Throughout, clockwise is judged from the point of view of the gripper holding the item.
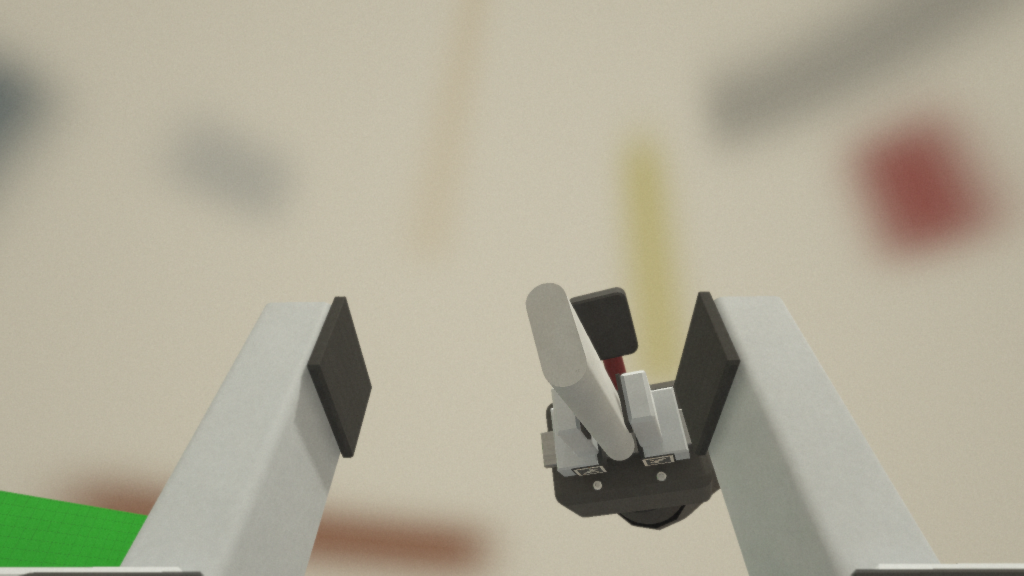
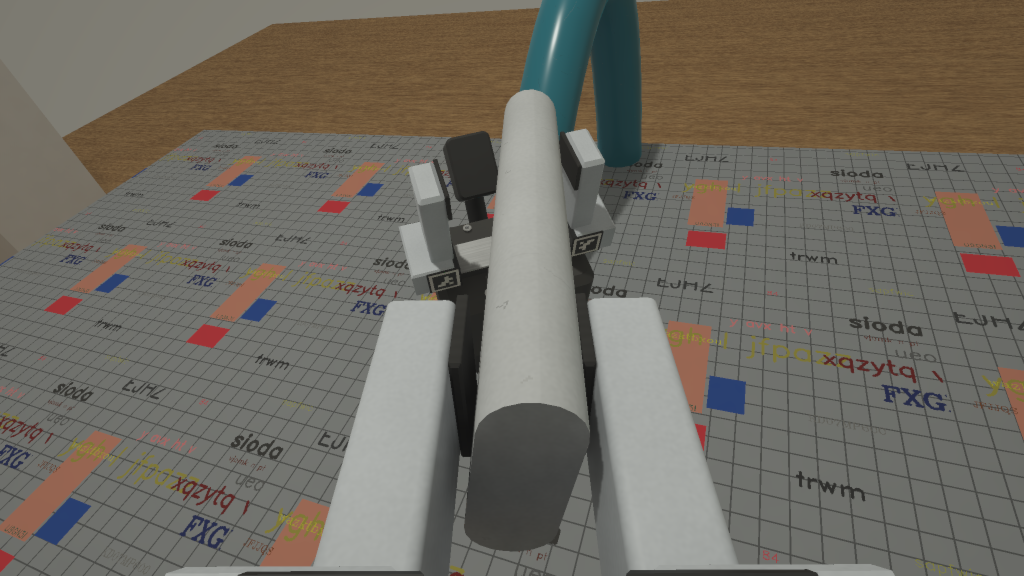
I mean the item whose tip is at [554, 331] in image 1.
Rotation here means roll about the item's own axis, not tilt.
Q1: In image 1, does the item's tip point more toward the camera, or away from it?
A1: toward
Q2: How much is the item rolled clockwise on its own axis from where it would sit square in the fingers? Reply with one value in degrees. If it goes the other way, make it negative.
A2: 8
